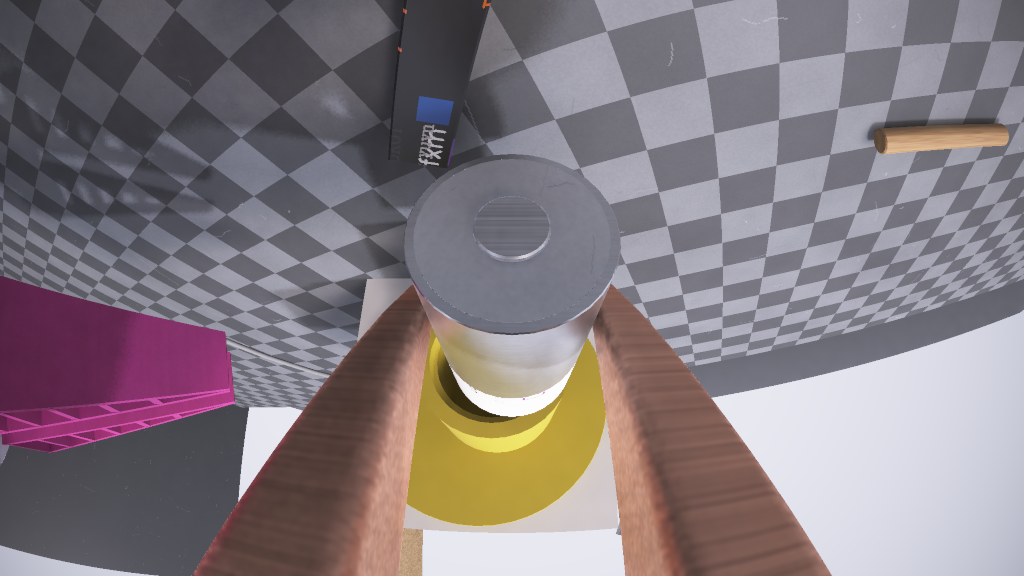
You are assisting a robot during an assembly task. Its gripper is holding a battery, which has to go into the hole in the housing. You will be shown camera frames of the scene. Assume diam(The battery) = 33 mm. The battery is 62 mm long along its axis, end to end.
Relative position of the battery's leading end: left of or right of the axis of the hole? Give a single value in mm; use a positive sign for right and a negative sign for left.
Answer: 5.8
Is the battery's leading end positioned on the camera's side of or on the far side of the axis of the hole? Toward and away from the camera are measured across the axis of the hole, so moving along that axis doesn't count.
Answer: Camera's side
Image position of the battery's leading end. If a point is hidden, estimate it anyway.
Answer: (511, 358)
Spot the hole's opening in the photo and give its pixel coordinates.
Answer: (492, 360)
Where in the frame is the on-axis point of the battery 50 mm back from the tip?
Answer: (511, 267)
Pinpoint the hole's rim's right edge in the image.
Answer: (548, 356)
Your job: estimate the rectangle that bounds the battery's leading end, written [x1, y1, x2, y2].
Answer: [453, 305, 570, 416]
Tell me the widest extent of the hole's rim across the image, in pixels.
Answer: 113 px
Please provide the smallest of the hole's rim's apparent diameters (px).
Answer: 106 px
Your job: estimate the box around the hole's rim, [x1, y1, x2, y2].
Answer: [436, 309, 548, 415]
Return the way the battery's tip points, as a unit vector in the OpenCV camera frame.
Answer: [0.00, 0.46, 0.89]
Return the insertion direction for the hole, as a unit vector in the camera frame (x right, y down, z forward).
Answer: [0.00, 0.46, 0.89]
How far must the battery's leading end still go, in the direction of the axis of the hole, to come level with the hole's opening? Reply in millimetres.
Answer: 9.6 mm
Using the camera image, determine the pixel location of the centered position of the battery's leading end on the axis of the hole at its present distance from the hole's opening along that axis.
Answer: (490, 349)
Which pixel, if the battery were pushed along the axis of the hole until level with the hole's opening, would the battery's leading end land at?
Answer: (511, 368)
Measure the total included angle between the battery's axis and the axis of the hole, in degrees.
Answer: 0°
